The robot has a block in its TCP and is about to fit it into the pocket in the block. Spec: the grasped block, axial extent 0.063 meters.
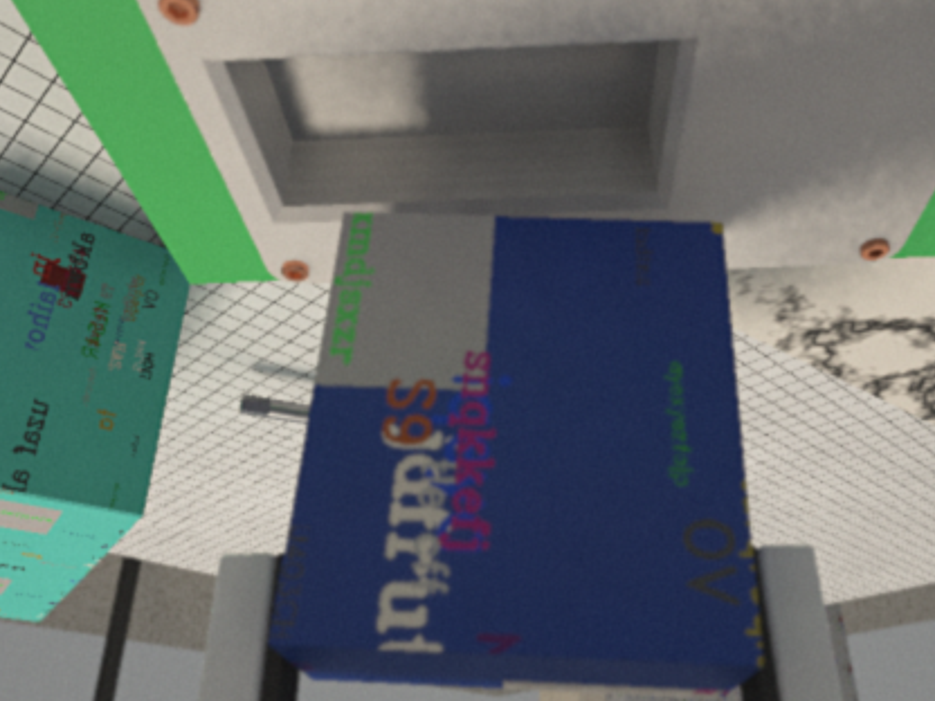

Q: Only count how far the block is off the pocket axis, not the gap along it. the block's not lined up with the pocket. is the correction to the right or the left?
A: to the left
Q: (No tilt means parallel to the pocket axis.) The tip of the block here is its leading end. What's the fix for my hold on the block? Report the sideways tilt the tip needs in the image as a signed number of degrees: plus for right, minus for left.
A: -3°
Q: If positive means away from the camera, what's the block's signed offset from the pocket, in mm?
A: +13 mm
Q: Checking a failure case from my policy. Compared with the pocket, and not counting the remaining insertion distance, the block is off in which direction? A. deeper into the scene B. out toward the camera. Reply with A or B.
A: A
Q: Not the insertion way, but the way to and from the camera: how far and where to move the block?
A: 13 mm closer to the camera
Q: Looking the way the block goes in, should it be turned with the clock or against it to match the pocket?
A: Against it
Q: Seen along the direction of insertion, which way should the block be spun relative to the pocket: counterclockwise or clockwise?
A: It should be spun counterclockwise.
